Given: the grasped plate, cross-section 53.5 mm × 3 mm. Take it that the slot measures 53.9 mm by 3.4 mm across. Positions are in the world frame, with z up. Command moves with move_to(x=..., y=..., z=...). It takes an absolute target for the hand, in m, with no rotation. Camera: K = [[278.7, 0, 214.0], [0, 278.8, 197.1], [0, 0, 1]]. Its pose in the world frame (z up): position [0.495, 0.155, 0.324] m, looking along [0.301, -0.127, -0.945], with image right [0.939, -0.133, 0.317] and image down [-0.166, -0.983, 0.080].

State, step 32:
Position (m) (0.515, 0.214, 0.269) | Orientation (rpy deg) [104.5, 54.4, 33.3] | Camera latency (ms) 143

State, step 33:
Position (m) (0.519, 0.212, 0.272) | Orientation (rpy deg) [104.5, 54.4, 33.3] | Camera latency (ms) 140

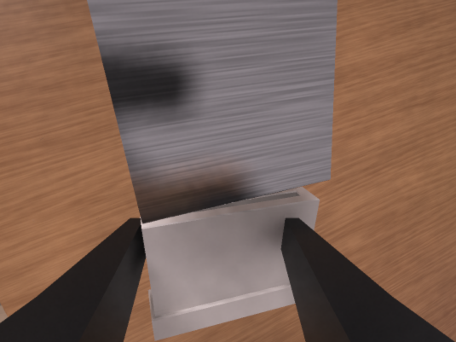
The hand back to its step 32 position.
move_to(x=0.515, y=0.214, z=0.269)
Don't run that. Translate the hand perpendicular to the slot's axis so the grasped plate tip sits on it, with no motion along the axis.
move_to(x=0.525, y=0.219, z=0.254)
